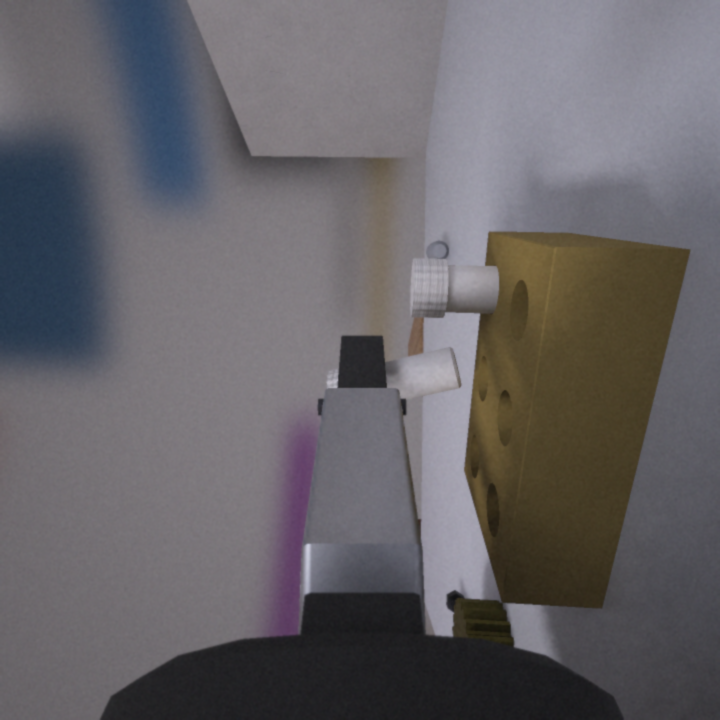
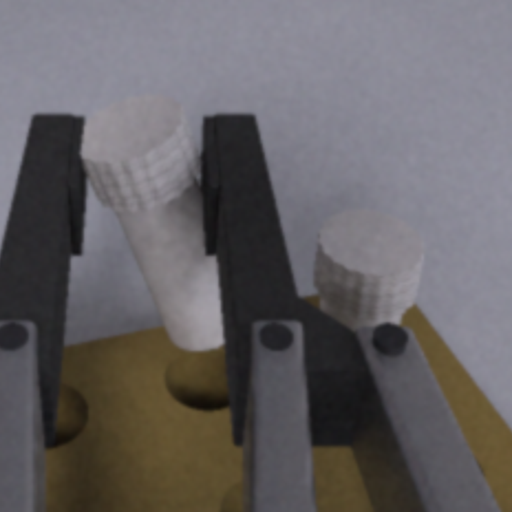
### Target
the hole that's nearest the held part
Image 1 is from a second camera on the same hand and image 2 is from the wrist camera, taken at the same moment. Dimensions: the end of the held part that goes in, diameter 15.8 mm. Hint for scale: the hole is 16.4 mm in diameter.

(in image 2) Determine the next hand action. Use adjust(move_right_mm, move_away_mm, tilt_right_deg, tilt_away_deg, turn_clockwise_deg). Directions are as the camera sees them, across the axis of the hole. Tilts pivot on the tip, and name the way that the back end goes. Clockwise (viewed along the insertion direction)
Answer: adjust(0.2, -6.3, 18, 2, 0)
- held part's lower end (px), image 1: (457, 366)
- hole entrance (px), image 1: (483, 378)
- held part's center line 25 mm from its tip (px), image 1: (392, 381)
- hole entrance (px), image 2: (206, 378)
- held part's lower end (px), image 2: (207, 323)
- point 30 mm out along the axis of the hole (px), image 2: (211, 259)
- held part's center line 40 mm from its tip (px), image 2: (143, 164)
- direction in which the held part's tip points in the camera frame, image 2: [0.31, 0.81, 0.50]
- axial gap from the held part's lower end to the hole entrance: 8 mm
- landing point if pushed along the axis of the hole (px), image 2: (206, 354)
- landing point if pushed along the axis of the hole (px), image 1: (480, 367)
